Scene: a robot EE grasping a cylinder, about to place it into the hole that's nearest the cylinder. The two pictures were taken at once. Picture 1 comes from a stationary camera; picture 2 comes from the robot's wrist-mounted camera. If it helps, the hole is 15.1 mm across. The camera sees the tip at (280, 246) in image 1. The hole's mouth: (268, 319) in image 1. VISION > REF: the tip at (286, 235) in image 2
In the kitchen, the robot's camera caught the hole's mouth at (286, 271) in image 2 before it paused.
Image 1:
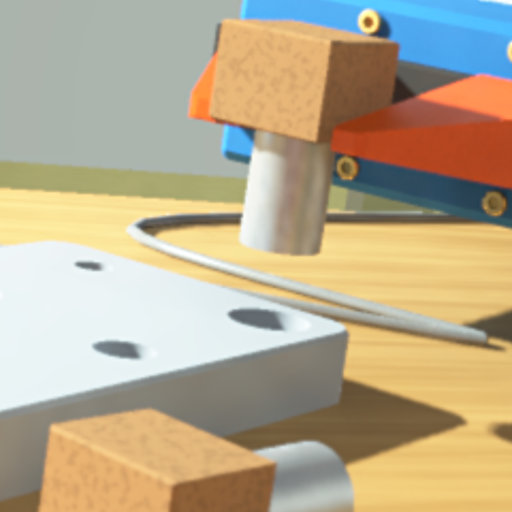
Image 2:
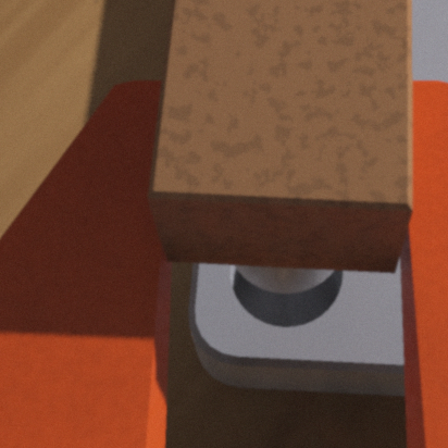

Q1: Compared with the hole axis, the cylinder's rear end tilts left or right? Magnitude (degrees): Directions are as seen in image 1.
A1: 0 deg

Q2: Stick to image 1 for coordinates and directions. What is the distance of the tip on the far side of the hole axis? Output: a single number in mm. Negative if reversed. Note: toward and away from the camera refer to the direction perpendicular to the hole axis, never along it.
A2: -0.1

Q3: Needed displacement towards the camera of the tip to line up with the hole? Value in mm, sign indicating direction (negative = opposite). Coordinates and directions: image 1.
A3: -0.1

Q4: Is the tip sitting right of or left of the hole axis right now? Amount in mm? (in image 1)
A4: right, 0.1 mm
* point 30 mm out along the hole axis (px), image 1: (293, 156)
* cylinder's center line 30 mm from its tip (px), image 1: (305, 81)
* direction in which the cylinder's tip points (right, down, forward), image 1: [-0.16, 0.98, 0.13]
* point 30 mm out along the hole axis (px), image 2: (286, 182)
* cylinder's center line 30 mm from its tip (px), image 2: (286, 128)
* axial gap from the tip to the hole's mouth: 13.6 mm
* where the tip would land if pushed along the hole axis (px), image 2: (286, 271)
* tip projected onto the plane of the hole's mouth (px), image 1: (269, 319)
